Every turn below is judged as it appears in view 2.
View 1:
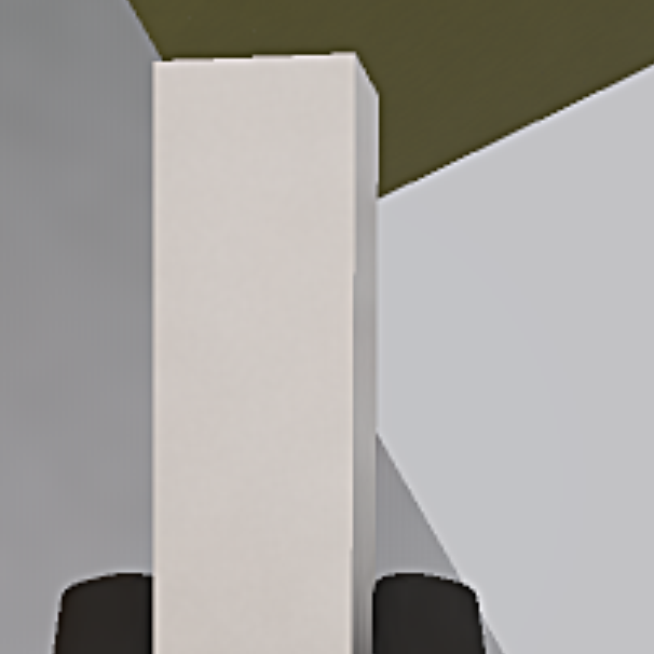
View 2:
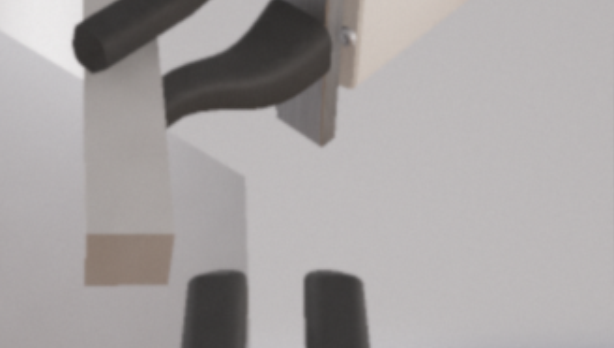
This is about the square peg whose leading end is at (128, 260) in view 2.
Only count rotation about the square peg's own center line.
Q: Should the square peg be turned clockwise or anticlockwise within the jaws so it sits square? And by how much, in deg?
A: anticlockwise, 11°
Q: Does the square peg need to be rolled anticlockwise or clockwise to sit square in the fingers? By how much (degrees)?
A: anticlockwise, 11°
